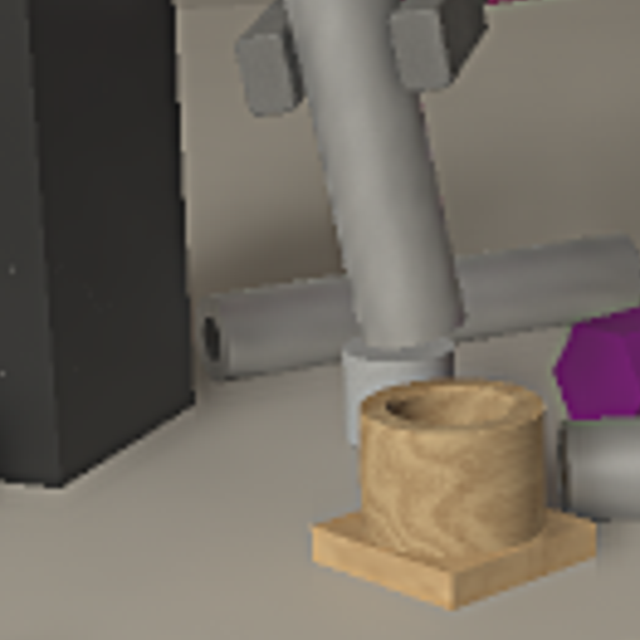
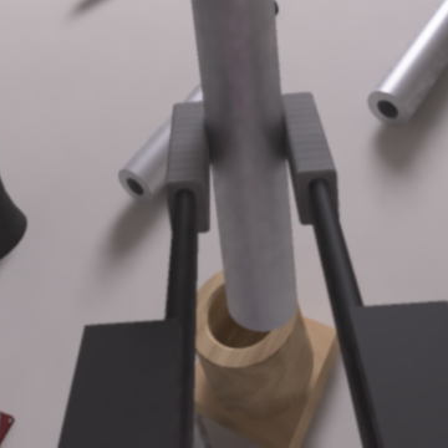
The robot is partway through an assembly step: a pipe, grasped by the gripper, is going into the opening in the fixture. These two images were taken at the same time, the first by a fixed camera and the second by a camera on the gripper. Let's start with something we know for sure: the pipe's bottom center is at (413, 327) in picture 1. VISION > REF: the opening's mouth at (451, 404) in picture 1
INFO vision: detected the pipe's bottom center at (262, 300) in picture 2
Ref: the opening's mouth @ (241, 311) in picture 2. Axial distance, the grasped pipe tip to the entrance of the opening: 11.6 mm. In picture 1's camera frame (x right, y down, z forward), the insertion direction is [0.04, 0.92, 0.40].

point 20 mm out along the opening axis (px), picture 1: (449, 293)
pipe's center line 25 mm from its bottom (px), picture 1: (384, 192)
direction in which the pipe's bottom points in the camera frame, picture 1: [0.22, 0.87, 0.44]
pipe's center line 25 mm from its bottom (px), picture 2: (254, 223)
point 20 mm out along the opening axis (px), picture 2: (223, 262)
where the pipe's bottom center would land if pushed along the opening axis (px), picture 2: (272, 329)
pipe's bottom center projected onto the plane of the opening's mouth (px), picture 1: (414, 390)
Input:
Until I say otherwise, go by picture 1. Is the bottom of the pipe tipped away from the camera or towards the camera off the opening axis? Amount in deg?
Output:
4° away
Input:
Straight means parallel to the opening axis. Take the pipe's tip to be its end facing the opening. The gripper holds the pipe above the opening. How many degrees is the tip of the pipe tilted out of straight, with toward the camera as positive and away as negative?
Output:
-4°
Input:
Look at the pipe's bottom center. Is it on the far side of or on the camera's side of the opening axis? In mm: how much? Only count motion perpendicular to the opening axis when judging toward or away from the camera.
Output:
8.8 mm to the far side
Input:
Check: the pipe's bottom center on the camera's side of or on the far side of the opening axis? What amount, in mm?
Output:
8.8 mm to the far side
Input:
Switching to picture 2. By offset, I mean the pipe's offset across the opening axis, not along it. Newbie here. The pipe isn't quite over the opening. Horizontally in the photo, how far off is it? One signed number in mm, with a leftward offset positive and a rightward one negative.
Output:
-6.3 mm
